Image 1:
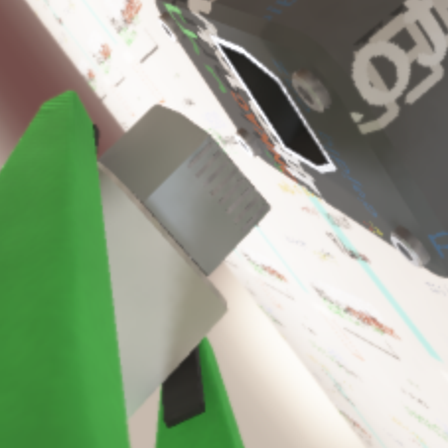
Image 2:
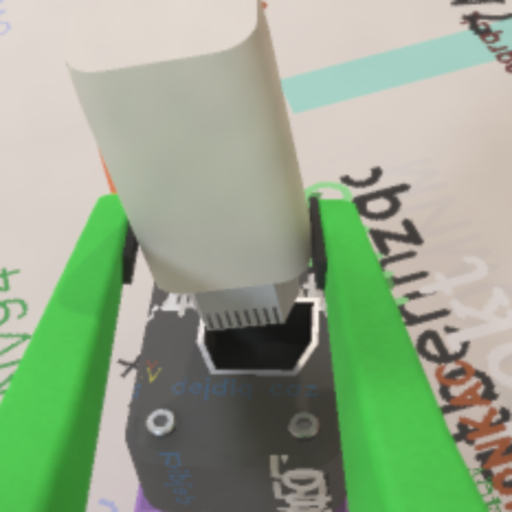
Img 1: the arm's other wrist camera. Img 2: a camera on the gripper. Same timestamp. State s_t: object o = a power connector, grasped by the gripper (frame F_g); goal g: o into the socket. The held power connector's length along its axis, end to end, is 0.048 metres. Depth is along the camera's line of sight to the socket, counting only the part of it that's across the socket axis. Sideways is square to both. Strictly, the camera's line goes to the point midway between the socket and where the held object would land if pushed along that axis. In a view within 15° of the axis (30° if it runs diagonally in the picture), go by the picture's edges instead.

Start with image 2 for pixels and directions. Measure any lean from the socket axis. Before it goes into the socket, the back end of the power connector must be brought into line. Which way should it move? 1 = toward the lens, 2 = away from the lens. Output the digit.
2

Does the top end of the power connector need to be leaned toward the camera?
No

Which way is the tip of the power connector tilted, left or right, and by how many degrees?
Right, 5.5 degrees

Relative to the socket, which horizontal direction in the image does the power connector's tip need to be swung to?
Left

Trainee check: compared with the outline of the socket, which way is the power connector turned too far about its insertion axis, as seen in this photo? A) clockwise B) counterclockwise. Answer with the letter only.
B

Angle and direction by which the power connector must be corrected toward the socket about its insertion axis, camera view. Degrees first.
4.2° clockwise

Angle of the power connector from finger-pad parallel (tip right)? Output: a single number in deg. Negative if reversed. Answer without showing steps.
12.8

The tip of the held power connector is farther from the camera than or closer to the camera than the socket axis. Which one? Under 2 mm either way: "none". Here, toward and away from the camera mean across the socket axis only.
none

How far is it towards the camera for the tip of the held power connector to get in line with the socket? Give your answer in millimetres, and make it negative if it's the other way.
1.1
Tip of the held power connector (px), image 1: [218, 160]
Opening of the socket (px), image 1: [276, 108]
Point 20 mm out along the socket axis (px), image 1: [132, 225]
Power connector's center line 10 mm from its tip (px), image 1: [153, 226]
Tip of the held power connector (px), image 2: [246, 292]
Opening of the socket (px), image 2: [257, 335]
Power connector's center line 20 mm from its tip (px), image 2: [216, 198]
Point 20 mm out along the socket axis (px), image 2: [243, 240]
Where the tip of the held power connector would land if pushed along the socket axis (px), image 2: [251, 330]
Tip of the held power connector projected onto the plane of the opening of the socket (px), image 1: [276, 112]

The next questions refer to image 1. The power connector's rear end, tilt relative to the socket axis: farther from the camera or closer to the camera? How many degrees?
1.3° closer
